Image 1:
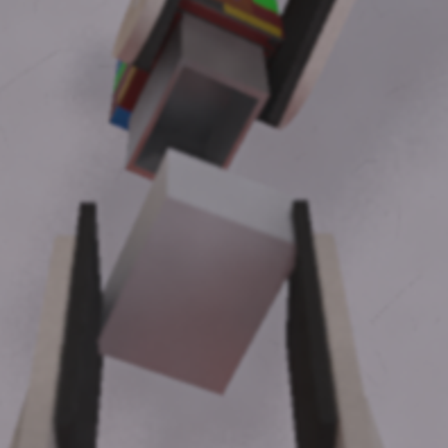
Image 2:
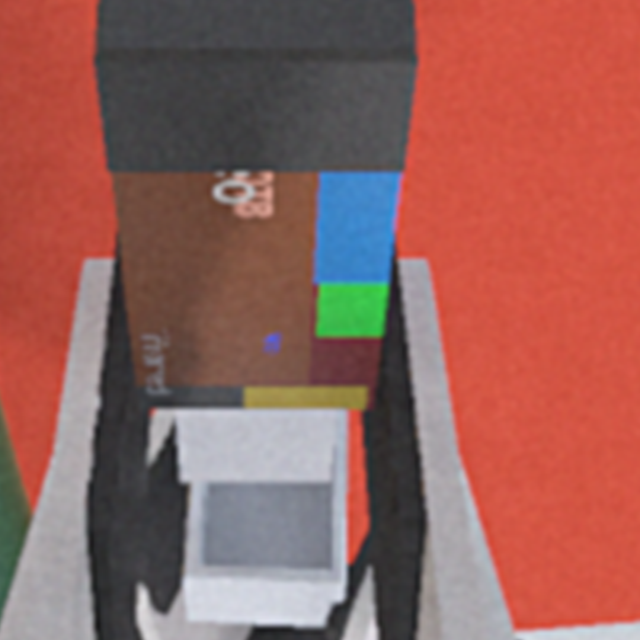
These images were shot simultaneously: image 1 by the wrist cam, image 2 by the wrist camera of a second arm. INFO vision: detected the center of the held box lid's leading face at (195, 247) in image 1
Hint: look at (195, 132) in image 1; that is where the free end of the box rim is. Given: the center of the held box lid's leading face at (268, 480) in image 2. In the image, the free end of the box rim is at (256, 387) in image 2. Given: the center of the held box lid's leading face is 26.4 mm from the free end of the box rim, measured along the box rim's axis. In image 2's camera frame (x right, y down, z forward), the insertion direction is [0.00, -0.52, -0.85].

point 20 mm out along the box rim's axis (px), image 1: (196, 199)
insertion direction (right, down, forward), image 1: [0.00, -0.49, 0.87]
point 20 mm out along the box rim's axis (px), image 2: (256, 481)
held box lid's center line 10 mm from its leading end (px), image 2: (267, 519)
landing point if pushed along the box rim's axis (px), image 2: (270, 358)
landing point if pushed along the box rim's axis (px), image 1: (194, 154)
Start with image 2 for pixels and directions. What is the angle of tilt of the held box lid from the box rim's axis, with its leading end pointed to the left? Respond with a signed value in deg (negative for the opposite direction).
0
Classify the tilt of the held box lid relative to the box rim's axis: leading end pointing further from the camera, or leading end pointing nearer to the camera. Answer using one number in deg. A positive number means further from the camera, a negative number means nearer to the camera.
0
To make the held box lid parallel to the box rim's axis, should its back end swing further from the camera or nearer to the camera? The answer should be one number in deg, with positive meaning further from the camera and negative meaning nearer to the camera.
0
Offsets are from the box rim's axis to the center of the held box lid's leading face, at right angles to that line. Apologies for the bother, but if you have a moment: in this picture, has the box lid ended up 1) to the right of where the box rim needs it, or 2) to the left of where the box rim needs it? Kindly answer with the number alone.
1
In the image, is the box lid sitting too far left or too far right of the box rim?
Right
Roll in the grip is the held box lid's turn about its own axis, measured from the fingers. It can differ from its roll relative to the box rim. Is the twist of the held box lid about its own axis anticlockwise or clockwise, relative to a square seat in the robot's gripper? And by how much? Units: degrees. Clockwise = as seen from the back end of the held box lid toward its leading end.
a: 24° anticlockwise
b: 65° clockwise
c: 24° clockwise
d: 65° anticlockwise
c
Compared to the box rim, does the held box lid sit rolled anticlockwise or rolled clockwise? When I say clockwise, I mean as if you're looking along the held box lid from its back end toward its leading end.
anticlockwise
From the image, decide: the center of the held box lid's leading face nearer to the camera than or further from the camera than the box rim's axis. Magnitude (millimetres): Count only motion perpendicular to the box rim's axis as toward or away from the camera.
further, 3.1 mm
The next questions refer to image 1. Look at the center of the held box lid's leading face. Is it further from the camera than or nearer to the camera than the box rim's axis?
further
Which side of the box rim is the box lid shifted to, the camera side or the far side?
The far side, 3.3 mm.
